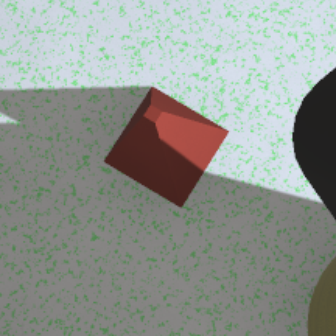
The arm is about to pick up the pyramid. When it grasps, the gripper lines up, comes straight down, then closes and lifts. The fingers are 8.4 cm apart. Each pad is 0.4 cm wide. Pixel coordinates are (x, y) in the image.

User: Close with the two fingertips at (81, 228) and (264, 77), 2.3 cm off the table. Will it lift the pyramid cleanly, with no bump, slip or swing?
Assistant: No.
